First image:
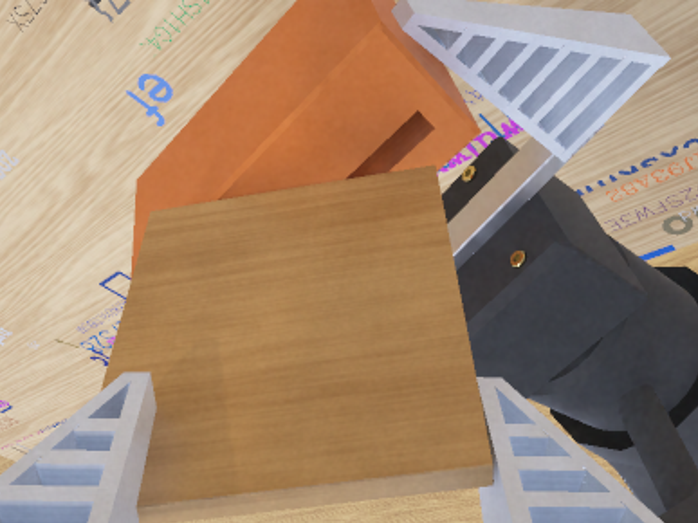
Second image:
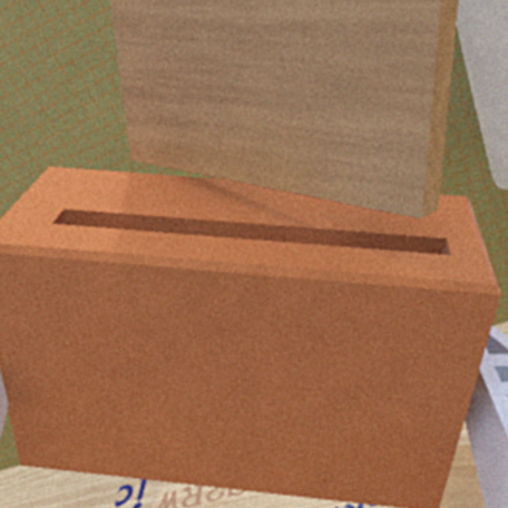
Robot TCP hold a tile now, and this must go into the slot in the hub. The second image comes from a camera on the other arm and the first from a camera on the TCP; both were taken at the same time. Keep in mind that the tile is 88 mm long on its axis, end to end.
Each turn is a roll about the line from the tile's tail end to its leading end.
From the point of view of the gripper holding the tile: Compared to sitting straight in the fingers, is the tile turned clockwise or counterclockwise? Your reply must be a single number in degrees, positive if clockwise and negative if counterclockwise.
-11
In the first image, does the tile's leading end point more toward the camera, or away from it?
away
